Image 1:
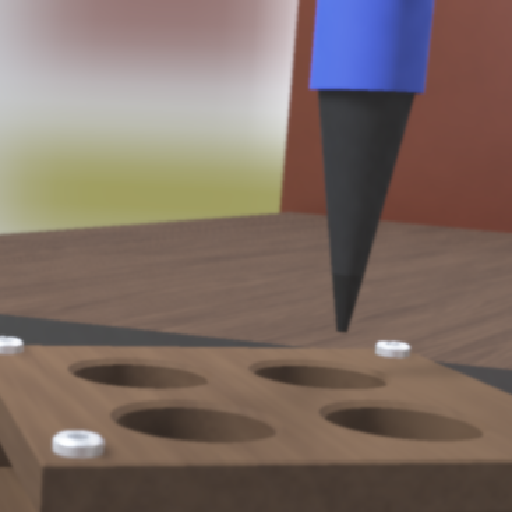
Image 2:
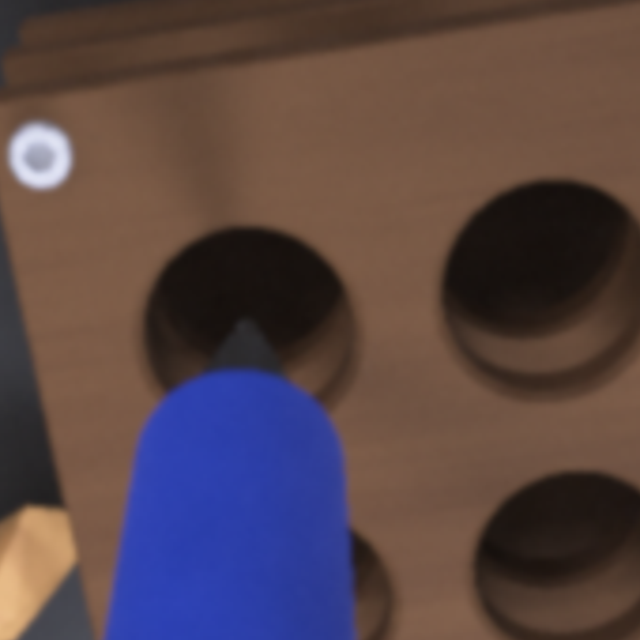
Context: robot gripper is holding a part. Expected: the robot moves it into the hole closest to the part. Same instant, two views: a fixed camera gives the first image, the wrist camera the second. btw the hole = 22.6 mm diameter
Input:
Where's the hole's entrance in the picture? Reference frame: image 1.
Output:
(320, 373)

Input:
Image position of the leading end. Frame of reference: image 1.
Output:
(342, 331)

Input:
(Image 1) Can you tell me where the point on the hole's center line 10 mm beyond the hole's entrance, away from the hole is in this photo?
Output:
(325, 315)

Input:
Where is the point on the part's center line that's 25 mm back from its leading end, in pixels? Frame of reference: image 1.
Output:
(357, 182)

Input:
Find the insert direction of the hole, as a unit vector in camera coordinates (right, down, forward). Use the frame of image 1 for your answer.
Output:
[-0.05, 0.97, 0.24]

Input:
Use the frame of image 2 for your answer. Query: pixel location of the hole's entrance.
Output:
(248, 335)

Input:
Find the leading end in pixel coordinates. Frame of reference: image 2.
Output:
(247, 328)

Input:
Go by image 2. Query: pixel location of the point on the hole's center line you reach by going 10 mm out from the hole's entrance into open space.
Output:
(247, 366)

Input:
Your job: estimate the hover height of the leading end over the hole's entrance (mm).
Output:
7.4

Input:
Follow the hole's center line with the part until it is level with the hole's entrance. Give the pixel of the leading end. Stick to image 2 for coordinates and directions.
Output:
(248, 306)

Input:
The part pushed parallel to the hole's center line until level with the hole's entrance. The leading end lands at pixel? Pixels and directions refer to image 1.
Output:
(337, 374)

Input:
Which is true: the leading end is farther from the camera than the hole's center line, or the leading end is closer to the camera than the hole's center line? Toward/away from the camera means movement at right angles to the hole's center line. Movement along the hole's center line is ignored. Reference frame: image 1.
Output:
farther

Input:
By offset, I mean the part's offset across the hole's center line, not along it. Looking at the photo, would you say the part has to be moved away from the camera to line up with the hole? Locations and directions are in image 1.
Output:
No

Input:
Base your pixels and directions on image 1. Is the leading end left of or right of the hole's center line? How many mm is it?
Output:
2.9 mm right
